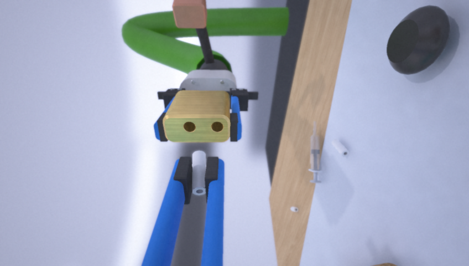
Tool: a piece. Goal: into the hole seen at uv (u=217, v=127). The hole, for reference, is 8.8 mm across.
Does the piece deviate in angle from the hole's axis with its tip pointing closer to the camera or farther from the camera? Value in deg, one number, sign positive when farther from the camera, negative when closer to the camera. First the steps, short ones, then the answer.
If it were straight, the piece would be seen about 40° from end-on
It's seen about 49° from end-on
Its rear end leans 49 - 40 = 9° farther from the camera, so its tip points closer to the camera
Answer: -9
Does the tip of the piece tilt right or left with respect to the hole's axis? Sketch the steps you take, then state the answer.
Tip at (199, 154)
20 mm back along its center line: (199, 183)
If it were straight, that would be at (194, 179)
The difference has a component of 5.2 px right
At about 1.89 px/mm, that's 5.2 / 1.89 = 2.8 mm
Its rear end leans asin(2.8 / 20) = 8° that way, so its tip points left
Answer: Left
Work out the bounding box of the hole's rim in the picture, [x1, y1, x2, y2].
[211, 122, 223, 132]
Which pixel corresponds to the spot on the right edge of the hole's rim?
(223, 127)
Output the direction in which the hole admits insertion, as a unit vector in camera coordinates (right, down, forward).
[-0.01, -0.53, 0.85]
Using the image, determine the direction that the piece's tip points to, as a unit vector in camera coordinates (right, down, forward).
[-0.12, -0.68, 0.73]
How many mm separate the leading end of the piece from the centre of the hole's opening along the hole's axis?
32.9 mm
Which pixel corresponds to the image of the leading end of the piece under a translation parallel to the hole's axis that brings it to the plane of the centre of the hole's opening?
(204, 126)
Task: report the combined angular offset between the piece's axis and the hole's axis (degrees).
12
